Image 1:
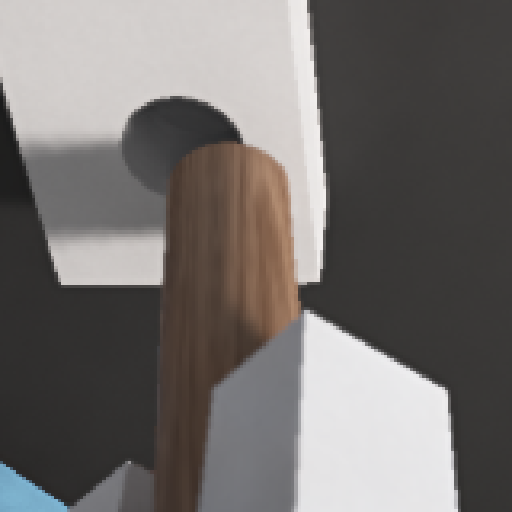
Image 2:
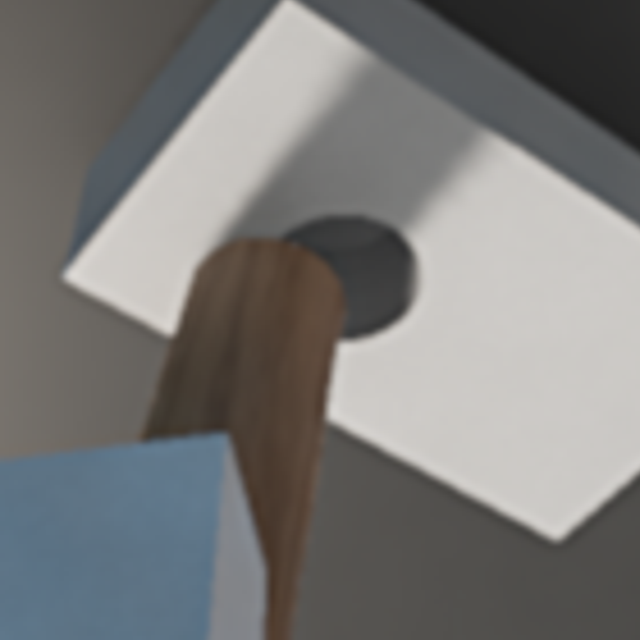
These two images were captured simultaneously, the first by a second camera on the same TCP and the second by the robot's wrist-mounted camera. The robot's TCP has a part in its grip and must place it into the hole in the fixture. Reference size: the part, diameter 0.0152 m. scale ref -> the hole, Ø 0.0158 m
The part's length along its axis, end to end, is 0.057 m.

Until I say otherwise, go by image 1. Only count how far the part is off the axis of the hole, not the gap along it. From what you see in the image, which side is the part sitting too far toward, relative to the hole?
The right
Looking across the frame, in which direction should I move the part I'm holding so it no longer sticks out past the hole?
To the left.
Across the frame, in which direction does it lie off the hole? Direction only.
right
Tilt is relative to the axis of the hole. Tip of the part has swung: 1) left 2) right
1
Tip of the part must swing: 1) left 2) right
2
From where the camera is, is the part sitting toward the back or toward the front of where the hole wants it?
back
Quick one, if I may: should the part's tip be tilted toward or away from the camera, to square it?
Away
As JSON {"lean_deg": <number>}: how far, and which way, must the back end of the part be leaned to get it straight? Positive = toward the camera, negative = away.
{"lean_deg": 3}
